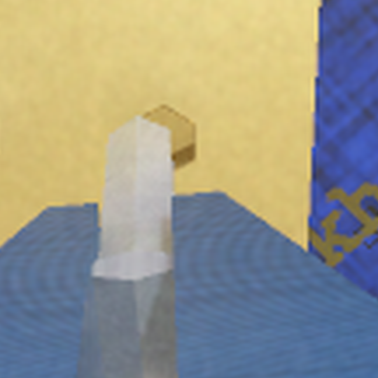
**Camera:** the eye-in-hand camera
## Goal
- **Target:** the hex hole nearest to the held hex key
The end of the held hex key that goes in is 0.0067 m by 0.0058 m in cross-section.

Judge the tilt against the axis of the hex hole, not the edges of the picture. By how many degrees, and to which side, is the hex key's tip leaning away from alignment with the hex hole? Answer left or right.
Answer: 5.1 degrees, left
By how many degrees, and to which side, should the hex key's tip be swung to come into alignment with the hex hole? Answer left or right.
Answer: 5.1 degrees, right
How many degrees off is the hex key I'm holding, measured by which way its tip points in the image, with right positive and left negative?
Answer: -5.1°
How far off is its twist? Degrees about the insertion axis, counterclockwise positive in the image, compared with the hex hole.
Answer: +6.5
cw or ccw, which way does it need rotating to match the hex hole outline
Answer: cw
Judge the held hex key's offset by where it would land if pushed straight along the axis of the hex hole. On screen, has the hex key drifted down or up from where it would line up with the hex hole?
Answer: Up
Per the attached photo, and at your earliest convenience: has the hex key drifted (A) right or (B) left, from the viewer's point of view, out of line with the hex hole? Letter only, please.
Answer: B
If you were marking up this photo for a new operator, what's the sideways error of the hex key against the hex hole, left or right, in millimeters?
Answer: Left, 1.7 mm
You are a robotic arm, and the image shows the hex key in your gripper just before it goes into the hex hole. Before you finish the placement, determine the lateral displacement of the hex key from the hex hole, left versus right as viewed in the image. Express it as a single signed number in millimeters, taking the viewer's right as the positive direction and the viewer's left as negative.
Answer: -1.7 mm
